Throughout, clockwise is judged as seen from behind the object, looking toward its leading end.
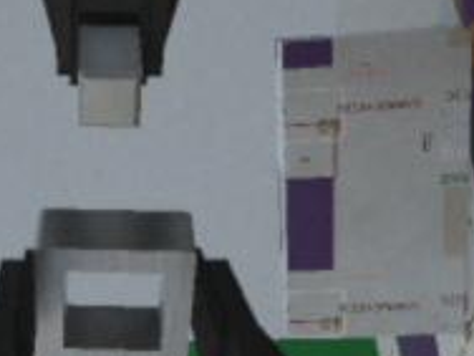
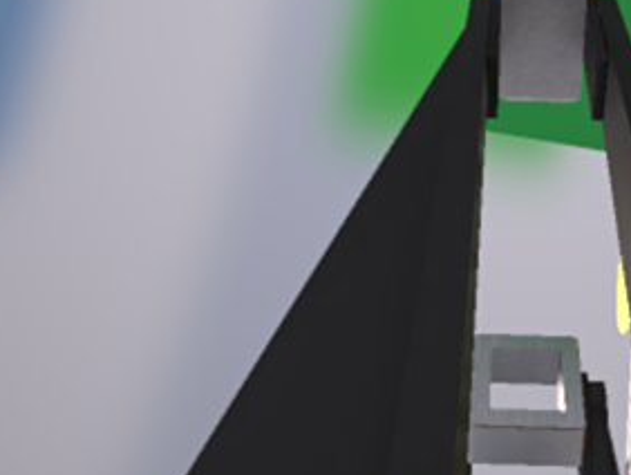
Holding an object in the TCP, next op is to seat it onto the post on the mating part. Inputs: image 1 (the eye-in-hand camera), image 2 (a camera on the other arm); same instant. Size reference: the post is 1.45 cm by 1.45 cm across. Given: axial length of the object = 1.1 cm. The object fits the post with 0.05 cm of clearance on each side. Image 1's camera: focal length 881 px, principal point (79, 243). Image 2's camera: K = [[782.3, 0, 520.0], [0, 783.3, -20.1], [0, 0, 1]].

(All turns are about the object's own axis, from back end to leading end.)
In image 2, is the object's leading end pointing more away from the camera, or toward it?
toward

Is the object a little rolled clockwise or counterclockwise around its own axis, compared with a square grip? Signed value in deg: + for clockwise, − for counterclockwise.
0.0
